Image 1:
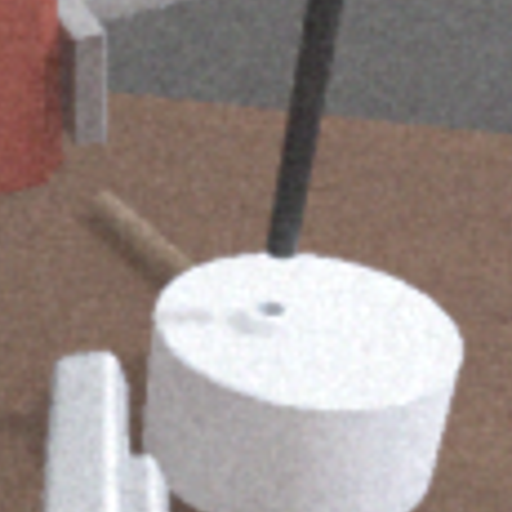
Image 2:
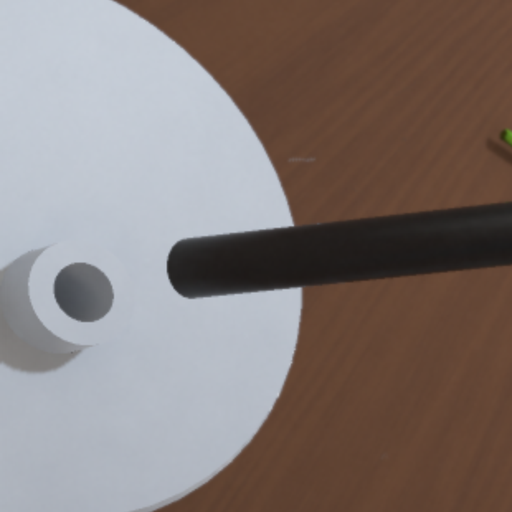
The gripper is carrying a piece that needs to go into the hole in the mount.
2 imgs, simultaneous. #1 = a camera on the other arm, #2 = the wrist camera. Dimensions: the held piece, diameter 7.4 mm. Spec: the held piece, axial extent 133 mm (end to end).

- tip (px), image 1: (280, 251)
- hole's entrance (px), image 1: (270, 308)
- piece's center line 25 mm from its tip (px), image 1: (297, 157)
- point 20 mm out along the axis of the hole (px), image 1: (282, 231)
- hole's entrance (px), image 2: (84, 292)
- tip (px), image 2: (190, 268)
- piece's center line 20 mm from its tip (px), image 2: (342, 251)
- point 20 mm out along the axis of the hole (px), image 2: (212, 254)
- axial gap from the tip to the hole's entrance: 15.6 mm
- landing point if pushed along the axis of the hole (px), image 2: (92, 297)
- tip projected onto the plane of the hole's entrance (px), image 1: (271, 310)
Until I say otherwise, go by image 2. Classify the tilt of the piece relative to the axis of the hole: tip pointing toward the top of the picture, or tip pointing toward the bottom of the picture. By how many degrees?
9 degrees up
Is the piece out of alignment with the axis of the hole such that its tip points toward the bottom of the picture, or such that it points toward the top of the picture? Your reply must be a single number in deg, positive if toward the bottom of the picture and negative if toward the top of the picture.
-9
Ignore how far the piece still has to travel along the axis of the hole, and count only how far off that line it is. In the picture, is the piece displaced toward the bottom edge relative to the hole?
Yes
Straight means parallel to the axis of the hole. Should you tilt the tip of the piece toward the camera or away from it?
away
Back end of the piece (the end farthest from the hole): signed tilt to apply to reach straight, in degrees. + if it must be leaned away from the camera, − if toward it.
-5°
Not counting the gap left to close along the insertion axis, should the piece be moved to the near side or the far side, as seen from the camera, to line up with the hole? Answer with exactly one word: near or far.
near
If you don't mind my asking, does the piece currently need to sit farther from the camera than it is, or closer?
closer
